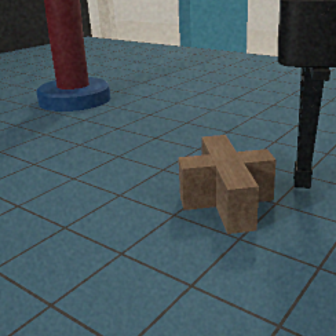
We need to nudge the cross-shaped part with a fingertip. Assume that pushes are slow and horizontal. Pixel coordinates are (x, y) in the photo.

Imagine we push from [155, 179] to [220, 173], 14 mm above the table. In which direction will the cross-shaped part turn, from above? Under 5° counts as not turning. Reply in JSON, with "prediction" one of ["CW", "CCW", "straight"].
{"prediction": "CW"}
